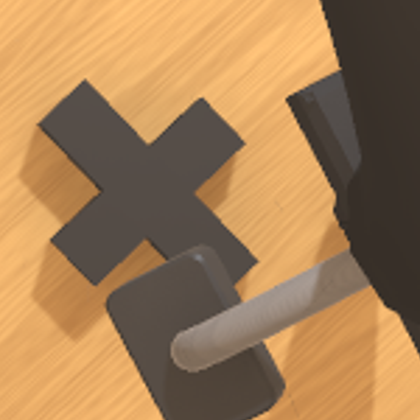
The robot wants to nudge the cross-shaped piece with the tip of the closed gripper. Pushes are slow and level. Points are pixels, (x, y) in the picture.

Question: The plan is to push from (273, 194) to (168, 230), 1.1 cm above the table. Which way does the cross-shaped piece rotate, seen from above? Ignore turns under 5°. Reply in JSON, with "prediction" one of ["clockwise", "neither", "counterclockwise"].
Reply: {"prediction": "clockwise"}
